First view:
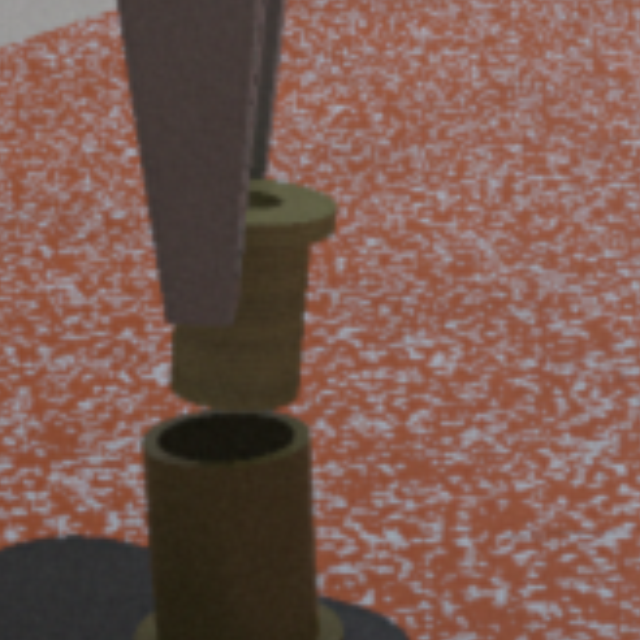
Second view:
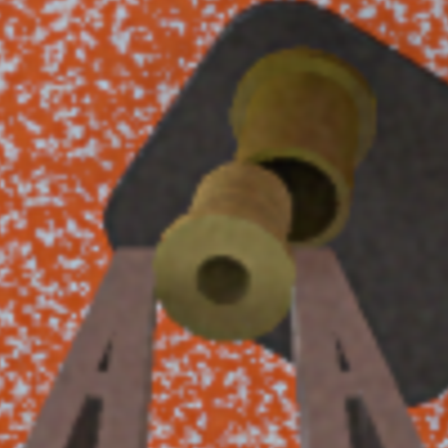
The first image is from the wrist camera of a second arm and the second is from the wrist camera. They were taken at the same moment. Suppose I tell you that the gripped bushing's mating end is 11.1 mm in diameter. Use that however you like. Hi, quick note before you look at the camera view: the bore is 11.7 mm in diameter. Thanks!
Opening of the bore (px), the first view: [226, 436]
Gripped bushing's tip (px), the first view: [234, 388]
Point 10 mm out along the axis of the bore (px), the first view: [219, 322]
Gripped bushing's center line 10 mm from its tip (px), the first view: [242, 276]
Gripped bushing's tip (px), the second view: [243, 207]
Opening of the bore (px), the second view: [288, 200]
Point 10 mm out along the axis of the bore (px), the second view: [279, 250]
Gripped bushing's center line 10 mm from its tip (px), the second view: [231, 249]
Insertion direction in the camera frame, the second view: [0.14, -0.48, 0.87]
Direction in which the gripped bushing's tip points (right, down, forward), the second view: [0.14, -0.37, 0.92]
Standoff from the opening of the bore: 2.5 mm
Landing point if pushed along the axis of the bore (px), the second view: [245, 195]
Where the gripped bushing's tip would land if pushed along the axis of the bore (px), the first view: [236, 416]

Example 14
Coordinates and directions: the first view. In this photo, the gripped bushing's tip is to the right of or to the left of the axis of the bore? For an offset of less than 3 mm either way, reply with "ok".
ok

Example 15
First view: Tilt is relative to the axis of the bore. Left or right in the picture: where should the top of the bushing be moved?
Left

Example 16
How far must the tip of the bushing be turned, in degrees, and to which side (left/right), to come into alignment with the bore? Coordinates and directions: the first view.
6 degrees, right

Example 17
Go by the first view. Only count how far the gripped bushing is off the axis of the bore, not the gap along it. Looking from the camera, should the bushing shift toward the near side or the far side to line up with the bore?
Near side

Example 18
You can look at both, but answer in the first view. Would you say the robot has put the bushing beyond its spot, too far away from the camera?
Yes
